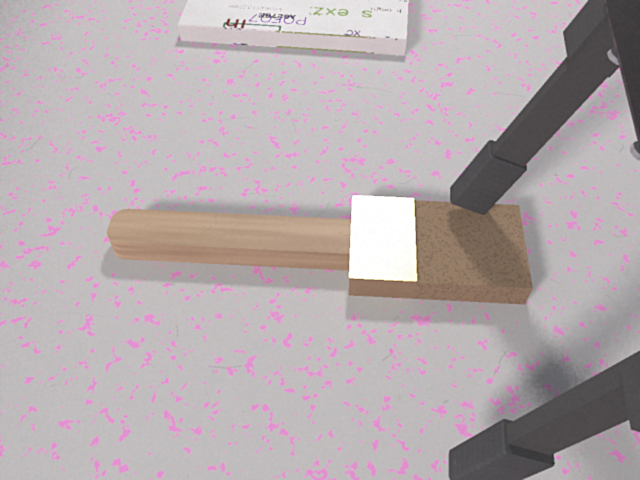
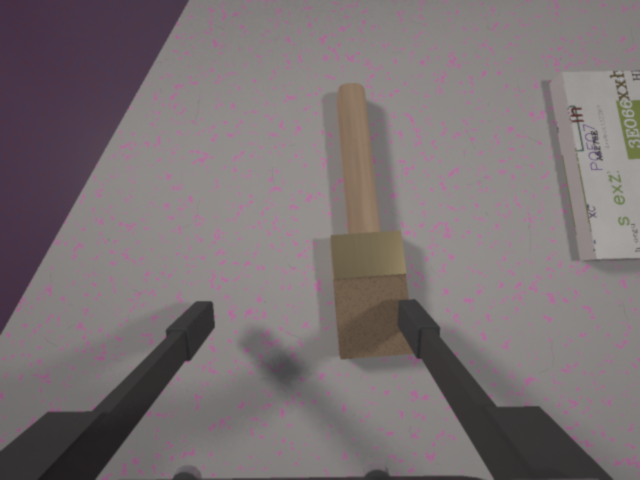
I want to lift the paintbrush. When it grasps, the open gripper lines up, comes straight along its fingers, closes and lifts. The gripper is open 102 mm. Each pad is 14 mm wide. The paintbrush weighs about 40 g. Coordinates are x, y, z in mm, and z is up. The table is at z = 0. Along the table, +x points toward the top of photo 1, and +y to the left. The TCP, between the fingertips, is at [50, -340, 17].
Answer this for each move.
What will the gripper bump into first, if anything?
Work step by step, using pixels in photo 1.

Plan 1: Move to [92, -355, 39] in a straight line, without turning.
Path of the gripper's tip: [469, 316] to [505, 191]
Height above the table: 17 mm to 39 mm
Nothing is in the way.
Answer: Nothing
